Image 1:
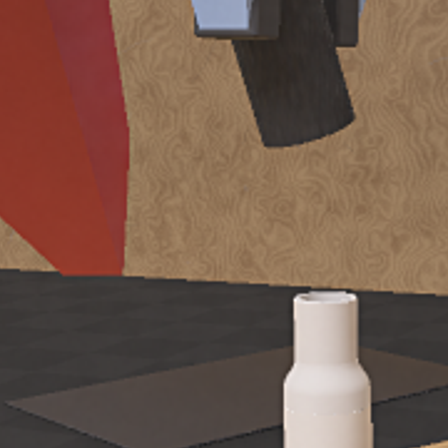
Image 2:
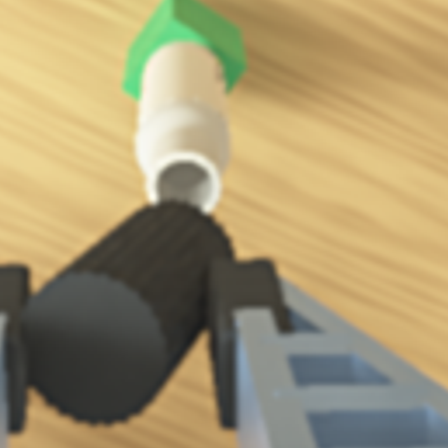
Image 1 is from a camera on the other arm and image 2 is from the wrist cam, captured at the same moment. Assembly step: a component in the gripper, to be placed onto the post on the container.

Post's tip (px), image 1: (325, 297)
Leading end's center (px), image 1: (309, 131)
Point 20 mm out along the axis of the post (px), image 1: (322, 174)
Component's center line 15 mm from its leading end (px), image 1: (282, 40)
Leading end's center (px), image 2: (174, 261)
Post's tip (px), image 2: (184, 187)
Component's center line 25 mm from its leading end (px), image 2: (105, 334)
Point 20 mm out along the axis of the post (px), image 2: (184, 248)
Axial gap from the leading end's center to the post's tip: 27.0 mm
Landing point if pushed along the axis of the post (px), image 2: (175, 176)
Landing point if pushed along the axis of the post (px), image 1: (312, 297)
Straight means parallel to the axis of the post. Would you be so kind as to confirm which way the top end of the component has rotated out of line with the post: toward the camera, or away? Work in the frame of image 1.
Toward
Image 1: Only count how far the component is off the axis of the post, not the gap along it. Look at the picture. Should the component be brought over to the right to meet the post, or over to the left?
right
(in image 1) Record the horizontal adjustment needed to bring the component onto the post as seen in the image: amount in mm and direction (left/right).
2.0 mm right
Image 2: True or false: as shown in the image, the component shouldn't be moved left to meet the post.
True
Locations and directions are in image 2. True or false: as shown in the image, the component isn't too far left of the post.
False
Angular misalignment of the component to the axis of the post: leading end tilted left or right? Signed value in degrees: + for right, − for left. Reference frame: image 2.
+15
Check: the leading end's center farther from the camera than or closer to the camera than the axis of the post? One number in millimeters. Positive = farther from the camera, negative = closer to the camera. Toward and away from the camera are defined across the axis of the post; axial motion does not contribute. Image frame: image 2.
-1.6
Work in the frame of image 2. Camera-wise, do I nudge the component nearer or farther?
farther
